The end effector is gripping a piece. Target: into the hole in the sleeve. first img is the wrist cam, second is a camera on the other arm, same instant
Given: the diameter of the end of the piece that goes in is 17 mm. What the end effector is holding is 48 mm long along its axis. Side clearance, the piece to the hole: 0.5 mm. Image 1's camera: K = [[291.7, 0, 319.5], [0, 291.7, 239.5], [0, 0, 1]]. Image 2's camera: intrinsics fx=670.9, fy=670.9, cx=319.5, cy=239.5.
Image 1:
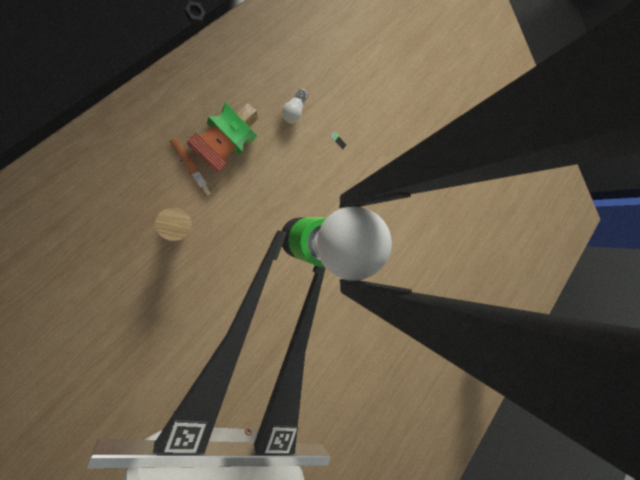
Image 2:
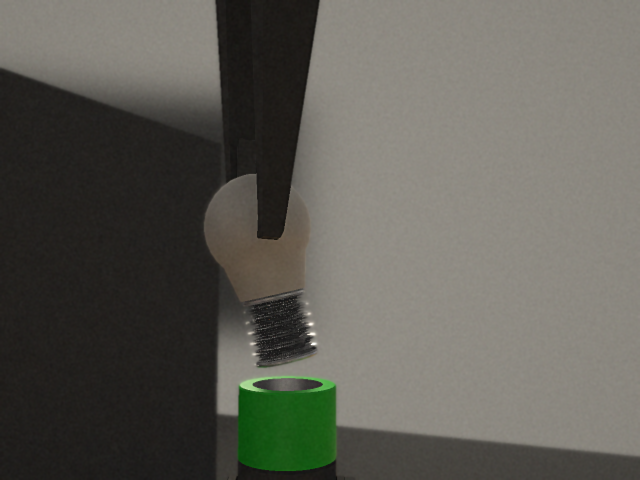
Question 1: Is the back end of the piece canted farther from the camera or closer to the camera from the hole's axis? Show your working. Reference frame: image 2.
If it were straight, the piece would be seen about 82° from end-on
It's seen about 84° from end-on
Its back end leans 84 - 82 = 2° farther from the camera, so its leading end points closer to the camera
Answer: Farther
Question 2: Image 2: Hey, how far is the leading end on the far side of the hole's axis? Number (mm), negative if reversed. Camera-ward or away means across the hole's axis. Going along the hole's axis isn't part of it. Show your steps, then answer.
Image 2: leading end at [287, 360], hole at [287, 384]
Image 1: leading end at [328, 243], hole at [323, 242]
Let g be the gap along the axis, d the offset away from image 2's camera, and s the offset to the right in image 2
s ≈ -0.1 mm
In image 2 it looks 5.9 mm out along the axis: 0.98 g + 0.18 d = 5.9
In image 1 it looks 0.2 mm across the axis (down is positive): -0.99 d + 0.11 s = 0.2
Solving: g = 6.1 mm, d = -0.2 mm
Answer: -0.2
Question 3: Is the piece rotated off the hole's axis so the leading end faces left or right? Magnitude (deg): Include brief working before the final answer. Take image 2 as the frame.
Leading end at [287, 360]
30 mm back along its center line: [262, 245]
If it were straight, that would be at [288, 242]
The difference has a component of 26.5 px left
At about 3.92 px/mm, that's 26.5 / 3.92 = 6.8 mm
Its back end leans asin(6.8 / 30) = 13° that way, so its leading end points right
Answer: Right, 13 deg
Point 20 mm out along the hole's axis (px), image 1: [343, 246]
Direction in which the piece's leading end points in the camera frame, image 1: [-0.23, 0.02, 0.97]
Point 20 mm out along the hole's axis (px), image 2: [288, 305]
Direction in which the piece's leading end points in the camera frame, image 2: [0.22, 0.97, -0.05]
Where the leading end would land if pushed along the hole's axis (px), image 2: [287, 384]
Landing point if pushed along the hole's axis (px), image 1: [323, 242]
